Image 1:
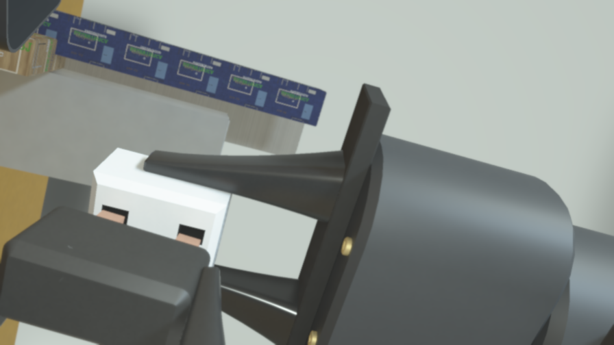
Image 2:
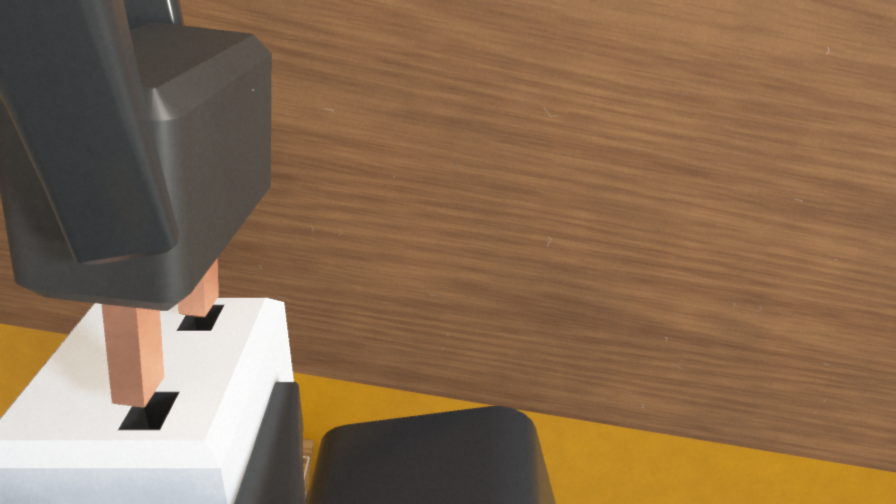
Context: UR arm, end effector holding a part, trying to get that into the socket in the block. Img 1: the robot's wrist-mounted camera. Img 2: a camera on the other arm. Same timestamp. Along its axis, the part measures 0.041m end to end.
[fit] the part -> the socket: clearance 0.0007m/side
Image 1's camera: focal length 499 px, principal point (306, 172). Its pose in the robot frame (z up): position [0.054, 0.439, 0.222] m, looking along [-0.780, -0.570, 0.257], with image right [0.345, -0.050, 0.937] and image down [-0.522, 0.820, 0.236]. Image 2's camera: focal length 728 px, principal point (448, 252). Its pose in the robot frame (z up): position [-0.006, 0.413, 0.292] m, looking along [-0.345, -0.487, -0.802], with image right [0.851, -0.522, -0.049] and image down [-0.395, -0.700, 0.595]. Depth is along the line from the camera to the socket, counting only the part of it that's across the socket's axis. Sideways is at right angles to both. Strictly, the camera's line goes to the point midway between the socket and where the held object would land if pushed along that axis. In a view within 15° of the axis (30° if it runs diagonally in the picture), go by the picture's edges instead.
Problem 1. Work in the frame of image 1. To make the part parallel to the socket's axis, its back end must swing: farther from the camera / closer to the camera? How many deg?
5° farther
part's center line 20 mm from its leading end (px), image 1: (124, 262)
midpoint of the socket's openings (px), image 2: (177, 359)
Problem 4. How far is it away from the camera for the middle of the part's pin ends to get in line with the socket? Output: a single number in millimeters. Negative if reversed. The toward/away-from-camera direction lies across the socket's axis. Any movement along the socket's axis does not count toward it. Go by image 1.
-0.2
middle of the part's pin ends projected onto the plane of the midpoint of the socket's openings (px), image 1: (153, 226)
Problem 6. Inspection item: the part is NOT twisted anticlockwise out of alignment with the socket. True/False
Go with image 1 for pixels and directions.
True
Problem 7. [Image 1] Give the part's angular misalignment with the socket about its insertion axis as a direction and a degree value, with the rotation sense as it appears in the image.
clockwise 2 deg
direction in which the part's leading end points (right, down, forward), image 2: [-0.11, 0.90, 0.42]
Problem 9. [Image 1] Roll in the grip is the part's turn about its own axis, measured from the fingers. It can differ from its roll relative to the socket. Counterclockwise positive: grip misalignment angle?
-16°
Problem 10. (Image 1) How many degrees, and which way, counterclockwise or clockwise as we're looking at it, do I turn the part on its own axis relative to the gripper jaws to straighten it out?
16 degrees counterclockwise
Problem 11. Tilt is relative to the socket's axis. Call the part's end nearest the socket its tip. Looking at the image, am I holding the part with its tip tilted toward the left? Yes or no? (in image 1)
No
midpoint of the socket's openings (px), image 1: (152, 225)
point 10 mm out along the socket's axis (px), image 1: (141, 243)
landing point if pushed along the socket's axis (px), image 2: (175, 360)
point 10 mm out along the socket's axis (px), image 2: (165, 299)
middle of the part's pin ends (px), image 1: (151, 230)
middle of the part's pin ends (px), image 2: (172, 346)
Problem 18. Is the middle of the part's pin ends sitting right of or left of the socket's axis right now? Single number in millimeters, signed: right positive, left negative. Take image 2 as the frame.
-0.4
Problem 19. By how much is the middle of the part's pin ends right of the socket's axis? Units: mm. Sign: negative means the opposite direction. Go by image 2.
-0.4
